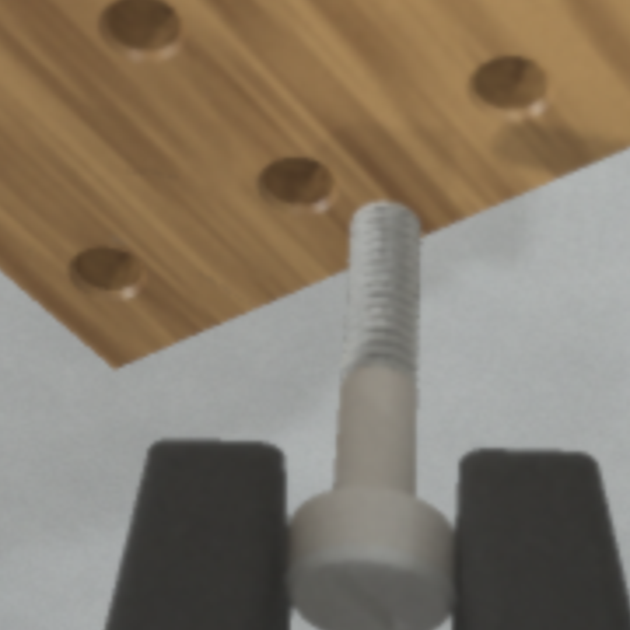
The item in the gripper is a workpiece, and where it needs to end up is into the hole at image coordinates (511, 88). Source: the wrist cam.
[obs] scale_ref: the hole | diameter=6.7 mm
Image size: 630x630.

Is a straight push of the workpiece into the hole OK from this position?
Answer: No. Shift the workpiece 11.3 mm right and 3.3 mm to the near side. Then slide it straight in.
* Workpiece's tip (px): (386, 223)
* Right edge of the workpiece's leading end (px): (420, 224)
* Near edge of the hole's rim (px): (511, 61)
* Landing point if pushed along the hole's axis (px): (387, 116)
